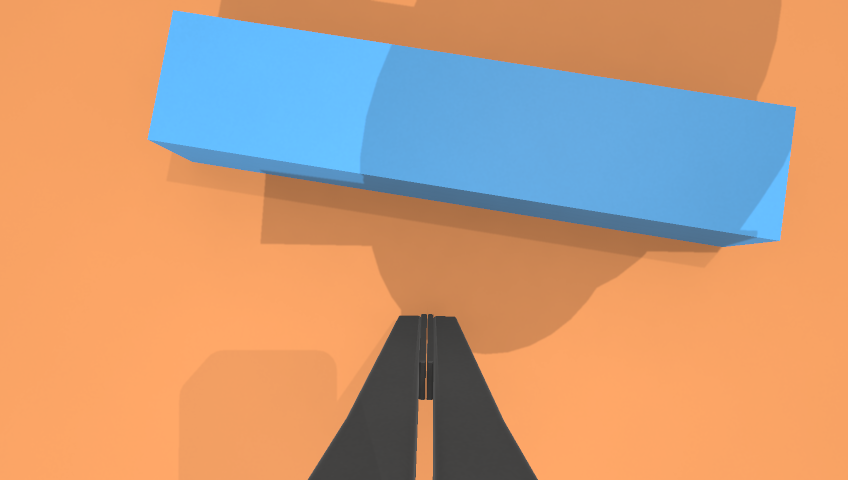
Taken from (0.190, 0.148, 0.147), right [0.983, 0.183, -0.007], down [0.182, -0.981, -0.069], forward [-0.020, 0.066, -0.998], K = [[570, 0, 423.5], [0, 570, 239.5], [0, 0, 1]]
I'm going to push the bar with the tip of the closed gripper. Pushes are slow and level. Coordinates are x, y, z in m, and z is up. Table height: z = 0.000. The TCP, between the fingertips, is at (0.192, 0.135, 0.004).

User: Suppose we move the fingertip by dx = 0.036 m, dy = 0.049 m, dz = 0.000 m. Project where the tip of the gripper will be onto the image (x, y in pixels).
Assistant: (604, 164)

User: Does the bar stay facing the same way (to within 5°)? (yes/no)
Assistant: no
